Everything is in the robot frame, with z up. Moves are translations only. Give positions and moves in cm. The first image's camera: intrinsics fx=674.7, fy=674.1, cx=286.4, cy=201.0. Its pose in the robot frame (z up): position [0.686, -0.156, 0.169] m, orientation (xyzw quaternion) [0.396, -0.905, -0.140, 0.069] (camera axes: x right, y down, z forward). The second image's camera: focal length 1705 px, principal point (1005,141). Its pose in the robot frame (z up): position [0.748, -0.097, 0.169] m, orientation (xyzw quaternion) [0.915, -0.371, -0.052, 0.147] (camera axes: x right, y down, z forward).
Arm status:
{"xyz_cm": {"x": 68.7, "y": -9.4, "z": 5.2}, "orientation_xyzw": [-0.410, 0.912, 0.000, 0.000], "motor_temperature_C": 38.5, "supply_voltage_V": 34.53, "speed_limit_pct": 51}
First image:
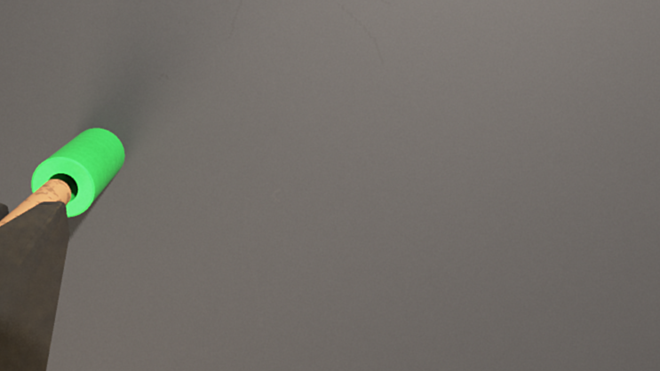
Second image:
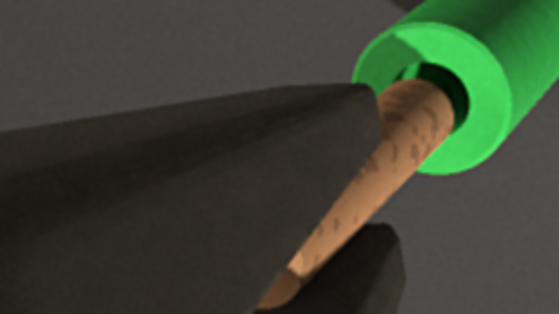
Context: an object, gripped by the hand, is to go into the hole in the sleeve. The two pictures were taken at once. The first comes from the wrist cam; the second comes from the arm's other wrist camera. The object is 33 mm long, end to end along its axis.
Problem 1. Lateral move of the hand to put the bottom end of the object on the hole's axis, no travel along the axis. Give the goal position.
{"x": 68.7, "y": -9.4, "z": 5.2}

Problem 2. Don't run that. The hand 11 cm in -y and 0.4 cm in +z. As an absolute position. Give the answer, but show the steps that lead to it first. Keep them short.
Now at {"x": 68.7, "y": -9.4, "z": 5.2}
Move by {"x": 0.0, "y": -11.0, "z": 0.4}
x: 68.7 + 0.0 = 68.7
y: -9.4 - 11.0 = -20.4
z: 5.2 + 0.4 = 5.6
=> {"x": 68.7, "y": -20.4, "z": 5.6}
